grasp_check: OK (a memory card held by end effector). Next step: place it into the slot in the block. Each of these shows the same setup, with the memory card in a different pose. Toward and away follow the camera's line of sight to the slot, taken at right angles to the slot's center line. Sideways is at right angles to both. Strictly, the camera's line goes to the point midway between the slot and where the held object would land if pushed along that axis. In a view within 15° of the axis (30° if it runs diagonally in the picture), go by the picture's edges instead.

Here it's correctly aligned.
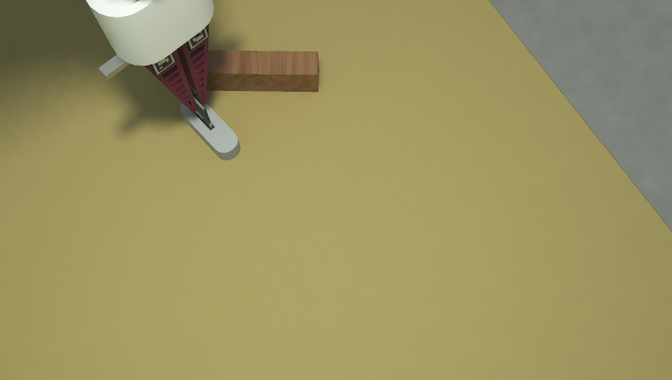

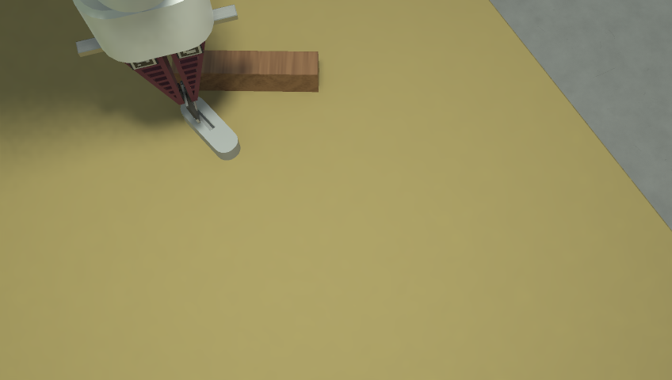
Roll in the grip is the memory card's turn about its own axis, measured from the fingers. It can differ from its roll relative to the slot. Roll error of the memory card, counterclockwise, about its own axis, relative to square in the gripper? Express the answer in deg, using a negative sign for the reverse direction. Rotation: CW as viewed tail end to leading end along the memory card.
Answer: 0

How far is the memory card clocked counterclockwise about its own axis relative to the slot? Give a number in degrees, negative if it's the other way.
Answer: -26

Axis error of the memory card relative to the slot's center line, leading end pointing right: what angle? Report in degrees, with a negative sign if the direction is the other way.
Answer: 7

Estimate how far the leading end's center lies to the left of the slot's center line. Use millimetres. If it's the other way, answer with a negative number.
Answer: 2.3

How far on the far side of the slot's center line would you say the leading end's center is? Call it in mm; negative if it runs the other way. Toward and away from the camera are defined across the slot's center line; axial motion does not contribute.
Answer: -0.6

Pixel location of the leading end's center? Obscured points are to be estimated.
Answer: x=196, y=110

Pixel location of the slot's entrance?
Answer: x=202, y=117

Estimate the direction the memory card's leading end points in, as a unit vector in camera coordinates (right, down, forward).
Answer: [0.11, 0.29, 0.95]

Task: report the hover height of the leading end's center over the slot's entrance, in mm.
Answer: 17.0
